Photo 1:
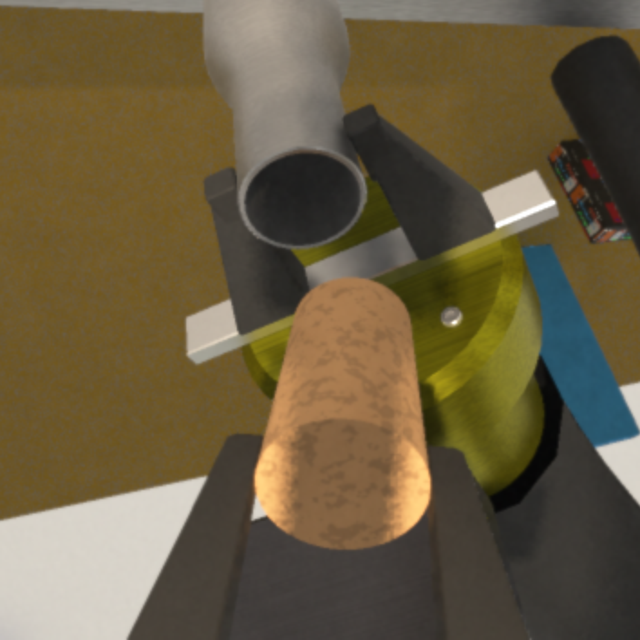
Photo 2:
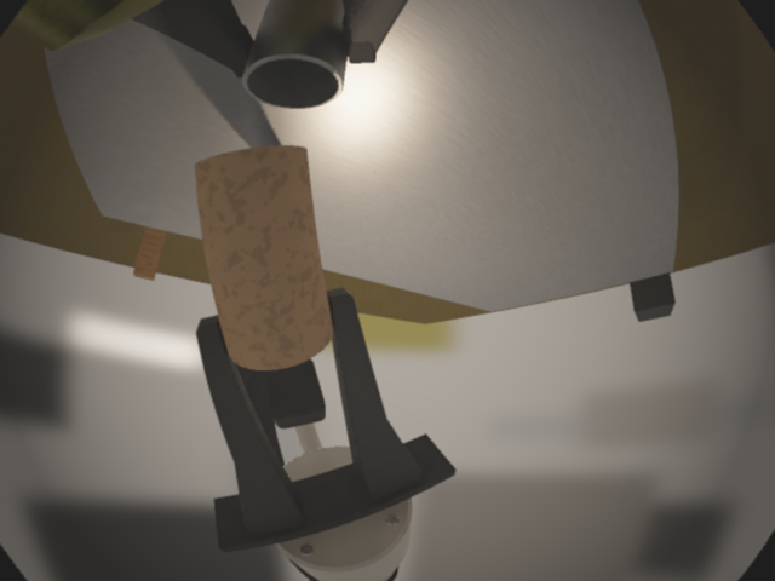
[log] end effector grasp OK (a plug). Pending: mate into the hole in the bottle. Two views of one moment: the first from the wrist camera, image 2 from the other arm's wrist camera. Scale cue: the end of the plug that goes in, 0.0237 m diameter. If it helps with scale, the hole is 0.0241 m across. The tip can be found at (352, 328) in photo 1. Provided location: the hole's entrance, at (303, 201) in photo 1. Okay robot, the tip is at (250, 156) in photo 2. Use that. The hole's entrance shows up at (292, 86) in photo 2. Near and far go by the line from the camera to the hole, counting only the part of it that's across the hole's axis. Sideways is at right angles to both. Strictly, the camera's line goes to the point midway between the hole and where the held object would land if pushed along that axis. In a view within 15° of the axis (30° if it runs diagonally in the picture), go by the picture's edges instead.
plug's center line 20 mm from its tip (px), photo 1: (347, 397)
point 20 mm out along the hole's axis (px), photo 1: (314, 267)
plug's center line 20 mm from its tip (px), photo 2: (262, 254)
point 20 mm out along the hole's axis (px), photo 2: (282, 154)
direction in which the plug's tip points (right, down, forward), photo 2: [-0.05, -0.92, -0.38]
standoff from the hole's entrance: 25.2 mm
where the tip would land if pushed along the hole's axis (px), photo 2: (270, 56)
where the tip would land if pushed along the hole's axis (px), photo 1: (334, 242)
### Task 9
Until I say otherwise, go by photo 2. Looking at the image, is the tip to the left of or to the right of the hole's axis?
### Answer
left
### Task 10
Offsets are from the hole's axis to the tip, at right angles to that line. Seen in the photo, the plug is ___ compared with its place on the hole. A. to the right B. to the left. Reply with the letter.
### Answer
B
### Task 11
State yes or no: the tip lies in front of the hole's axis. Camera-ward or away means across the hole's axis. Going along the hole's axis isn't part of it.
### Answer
yes
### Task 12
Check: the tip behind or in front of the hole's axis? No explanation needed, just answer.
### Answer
in front
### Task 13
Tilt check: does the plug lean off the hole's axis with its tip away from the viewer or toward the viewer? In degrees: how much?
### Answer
13° toward
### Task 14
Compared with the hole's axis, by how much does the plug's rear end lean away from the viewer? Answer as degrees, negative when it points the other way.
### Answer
13
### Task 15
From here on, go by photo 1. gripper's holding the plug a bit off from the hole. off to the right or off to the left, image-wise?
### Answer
to the right
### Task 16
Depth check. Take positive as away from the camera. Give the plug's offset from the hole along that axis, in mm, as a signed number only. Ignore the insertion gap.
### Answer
+12.6
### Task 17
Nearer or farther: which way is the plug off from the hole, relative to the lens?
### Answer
Farther
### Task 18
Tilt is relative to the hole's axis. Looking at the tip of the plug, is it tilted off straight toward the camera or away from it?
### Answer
Away
